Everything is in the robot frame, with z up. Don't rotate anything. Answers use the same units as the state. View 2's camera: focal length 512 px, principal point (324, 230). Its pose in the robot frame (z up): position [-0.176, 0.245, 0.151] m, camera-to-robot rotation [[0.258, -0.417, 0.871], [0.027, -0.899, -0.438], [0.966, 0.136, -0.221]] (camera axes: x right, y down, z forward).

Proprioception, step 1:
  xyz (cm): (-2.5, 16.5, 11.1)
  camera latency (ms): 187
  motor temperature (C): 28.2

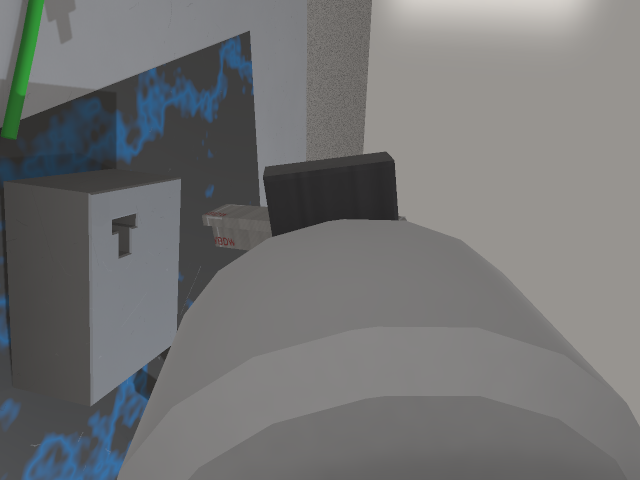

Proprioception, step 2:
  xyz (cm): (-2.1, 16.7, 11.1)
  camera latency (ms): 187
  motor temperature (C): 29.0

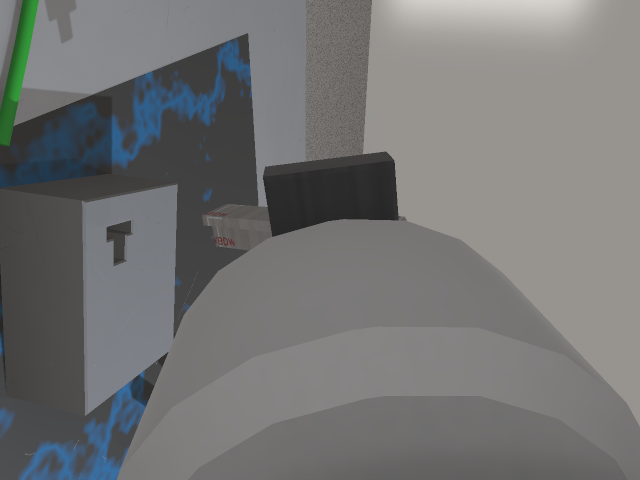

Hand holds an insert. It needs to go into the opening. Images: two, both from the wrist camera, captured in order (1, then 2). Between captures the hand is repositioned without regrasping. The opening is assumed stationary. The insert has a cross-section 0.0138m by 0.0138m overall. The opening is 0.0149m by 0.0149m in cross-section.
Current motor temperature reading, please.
29.0 C
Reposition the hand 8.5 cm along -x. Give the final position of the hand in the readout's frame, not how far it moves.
(-10.6, 16.7, 11.1)
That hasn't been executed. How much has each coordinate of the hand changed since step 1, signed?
(0.4, 0.2, 0.0)
